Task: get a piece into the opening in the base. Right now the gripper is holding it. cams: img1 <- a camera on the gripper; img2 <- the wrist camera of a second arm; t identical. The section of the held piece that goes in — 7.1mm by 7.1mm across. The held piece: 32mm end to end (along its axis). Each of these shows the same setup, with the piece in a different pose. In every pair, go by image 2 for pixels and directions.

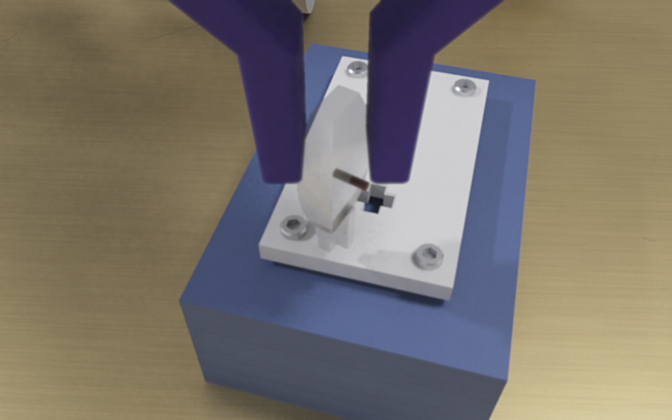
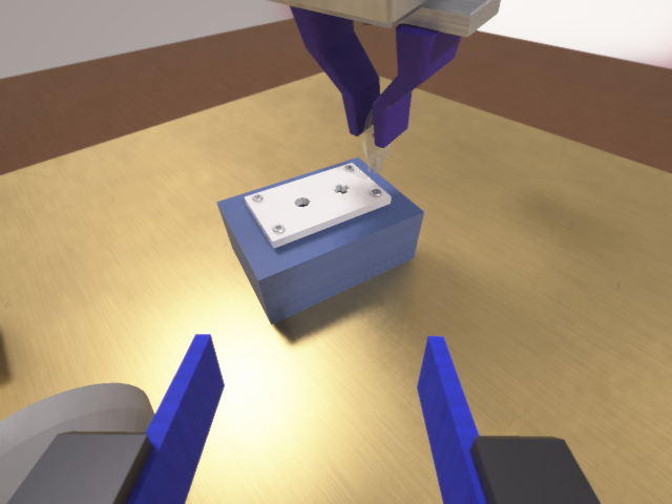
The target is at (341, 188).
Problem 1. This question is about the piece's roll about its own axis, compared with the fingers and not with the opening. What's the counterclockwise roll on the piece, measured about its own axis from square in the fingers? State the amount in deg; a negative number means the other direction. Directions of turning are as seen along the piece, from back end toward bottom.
-31

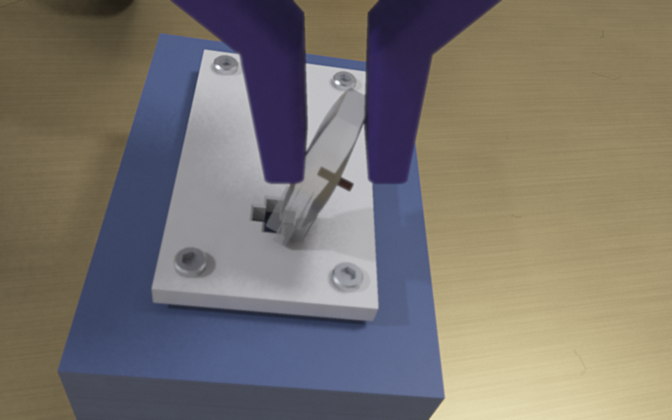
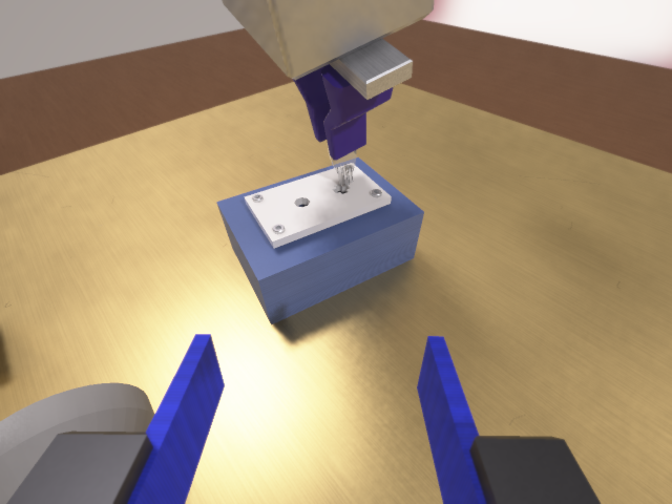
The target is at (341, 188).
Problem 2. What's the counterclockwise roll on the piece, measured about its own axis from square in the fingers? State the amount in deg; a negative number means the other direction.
-17
